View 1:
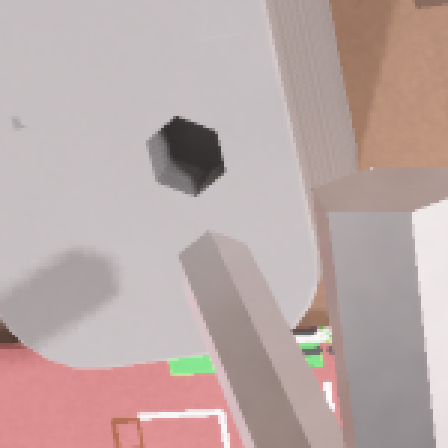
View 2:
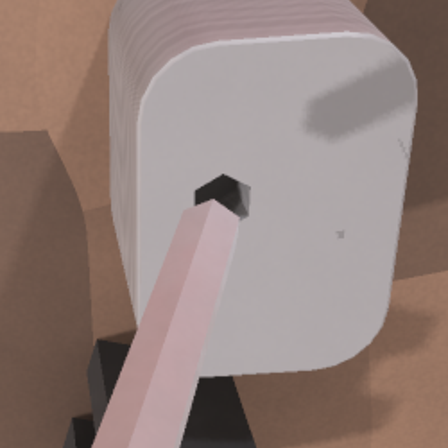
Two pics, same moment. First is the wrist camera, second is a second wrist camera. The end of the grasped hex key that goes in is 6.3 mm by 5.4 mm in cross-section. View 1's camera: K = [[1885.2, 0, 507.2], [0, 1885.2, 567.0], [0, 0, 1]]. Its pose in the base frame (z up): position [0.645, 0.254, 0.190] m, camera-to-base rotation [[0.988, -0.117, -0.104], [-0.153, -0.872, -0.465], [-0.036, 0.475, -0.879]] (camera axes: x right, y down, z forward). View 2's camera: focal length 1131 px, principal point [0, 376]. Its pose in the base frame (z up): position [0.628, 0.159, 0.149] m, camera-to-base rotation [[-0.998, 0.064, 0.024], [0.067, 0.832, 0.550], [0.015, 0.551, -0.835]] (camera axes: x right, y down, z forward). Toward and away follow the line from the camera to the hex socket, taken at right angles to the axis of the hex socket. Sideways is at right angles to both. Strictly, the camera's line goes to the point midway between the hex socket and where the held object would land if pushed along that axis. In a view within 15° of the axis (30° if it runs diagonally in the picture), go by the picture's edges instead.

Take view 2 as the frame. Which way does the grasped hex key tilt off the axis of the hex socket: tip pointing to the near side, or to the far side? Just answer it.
Far side
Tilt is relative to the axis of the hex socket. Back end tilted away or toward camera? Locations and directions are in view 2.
toward
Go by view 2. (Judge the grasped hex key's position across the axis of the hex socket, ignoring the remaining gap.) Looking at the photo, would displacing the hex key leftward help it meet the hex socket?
No
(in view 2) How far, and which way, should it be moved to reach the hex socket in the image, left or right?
2.0 mm right
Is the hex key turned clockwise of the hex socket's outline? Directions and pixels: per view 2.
Yes.
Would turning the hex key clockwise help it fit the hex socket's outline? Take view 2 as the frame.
No.
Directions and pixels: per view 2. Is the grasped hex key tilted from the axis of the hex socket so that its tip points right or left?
Right
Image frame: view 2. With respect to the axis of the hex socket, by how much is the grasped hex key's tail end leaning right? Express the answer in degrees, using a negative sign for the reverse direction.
-16
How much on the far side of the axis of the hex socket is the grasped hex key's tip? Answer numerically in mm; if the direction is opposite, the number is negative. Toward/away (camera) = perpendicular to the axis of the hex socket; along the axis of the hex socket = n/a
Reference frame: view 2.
-6.1
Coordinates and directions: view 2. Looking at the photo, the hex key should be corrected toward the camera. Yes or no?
No
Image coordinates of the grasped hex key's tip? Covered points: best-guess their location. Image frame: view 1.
[214, 266]
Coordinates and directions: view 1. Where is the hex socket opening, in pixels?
[186, 157]
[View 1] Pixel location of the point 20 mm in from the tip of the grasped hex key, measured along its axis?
[252, 351]
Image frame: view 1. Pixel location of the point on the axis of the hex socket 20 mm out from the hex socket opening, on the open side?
[137, 231]
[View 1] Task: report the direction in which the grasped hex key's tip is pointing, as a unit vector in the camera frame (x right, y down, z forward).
[-0.27, -0.44, 0.86]
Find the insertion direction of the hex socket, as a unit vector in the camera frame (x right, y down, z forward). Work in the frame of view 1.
[0.04, -0.48, 0.88]
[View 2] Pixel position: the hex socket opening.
[221, 203]
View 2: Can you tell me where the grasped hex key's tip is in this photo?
[210, 226]
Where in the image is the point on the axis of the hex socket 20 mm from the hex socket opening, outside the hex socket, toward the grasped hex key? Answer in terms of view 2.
[258, 291]
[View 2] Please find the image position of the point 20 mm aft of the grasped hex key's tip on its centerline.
[176, 327]
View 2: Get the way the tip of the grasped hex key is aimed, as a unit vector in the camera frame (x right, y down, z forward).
[0.29, -0.53, 0.80]
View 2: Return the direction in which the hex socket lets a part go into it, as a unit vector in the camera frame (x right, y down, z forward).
[-0.02, -0.55, 0.83]
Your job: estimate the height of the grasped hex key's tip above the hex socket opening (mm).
15.5 mm
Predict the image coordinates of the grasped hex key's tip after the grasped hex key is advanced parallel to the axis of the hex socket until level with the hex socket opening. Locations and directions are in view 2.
[186, 164]
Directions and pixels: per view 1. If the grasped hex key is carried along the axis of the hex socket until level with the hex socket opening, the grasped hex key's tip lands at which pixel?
[245, 206]
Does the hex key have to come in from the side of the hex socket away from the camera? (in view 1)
Yes
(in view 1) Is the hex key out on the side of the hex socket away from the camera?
Yes
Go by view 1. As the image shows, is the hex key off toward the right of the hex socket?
Yes
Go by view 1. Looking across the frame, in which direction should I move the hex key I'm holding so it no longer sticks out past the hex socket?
To the left.
